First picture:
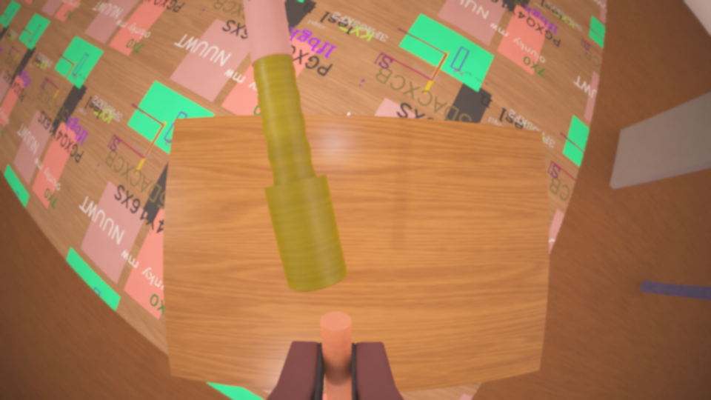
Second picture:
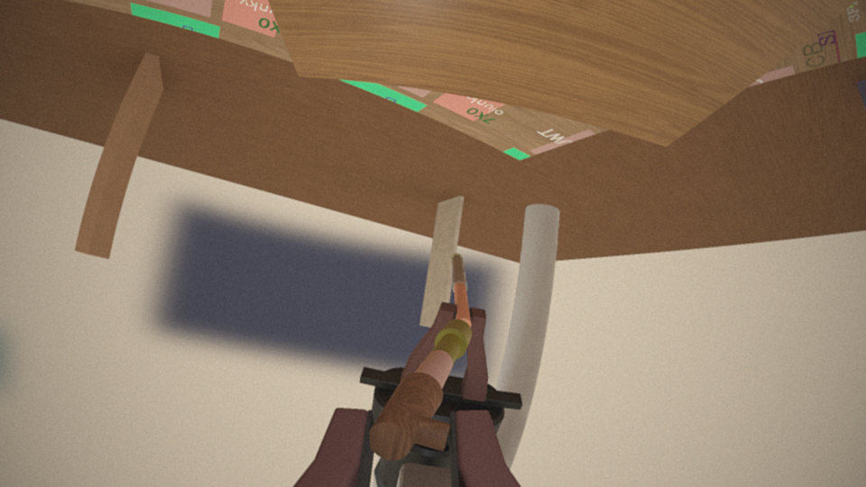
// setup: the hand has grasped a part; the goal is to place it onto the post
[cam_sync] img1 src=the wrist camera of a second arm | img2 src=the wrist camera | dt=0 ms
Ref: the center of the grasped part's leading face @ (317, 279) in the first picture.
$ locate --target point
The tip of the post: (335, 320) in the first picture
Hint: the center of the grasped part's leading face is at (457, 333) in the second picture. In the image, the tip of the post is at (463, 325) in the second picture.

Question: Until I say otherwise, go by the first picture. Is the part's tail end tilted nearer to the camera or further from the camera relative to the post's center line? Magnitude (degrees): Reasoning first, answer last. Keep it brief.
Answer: If it were straight, the part would be seen about 58° from end-on
It's seen about 71° from end-on
Its tail end leans 71 - 58 = 13° further from the camera, so its leading end points nearer to the camera
So: further, 13 degrees
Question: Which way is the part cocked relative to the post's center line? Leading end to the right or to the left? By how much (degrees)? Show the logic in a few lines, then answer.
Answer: Leading end at (317, 279)
50 mm back along its center line: (274, 76)
If it were straight, that would be at (311, 60)
The difference has a component of 40.3 px to the left
At about 4.49 px/mm, that's 40.3 / 4.49 = 9.0 mm
Its tail end leans asin(9.0 / 50) = 10° that way, so its leading end points to the right
So: right, 10 degrees
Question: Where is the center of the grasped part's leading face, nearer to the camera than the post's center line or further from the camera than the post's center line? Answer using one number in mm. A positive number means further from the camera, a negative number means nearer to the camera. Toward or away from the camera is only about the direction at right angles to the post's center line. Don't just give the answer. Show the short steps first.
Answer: The first picture: leading end at (317, 279), post at (335, 320)
The second picture: leading end at (457, 333), post at (463, 325)
Let g be the gap along the axis, d the offset away from the first picture's camera, and s the offset to the right in the first picture
s ≈ -3.9 mm
In the first picture it looks 10.3 mm out along the axis: 0.77 g + 0.64 d + 0.02 s = 10.3
In the second picture it looks 3.8 mm out along the axis: 0.42 g - 0.89 d + 0.2 s = 3.8
Solving: g = 12.8 mm, d = 0.9 mm
So: 0.9
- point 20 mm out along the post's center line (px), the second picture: (465, 341)
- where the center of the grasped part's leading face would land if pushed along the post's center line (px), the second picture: (456, 323)
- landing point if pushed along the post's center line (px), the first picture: (320, 319)
